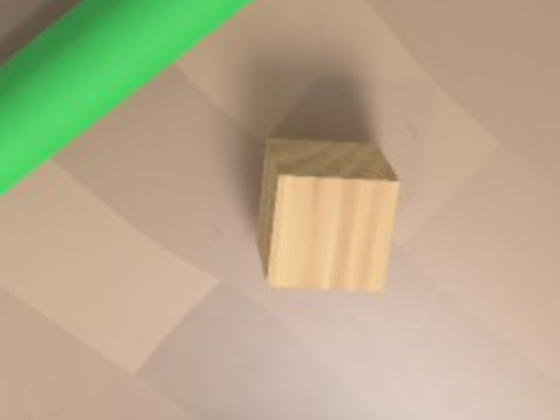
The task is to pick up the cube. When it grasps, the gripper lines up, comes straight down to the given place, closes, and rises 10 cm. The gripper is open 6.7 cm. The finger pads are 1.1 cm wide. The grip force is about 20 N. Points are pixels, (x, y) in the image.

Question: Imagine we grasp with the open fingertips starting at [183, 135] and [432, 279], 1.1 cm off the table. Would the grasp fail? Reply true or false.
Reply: false
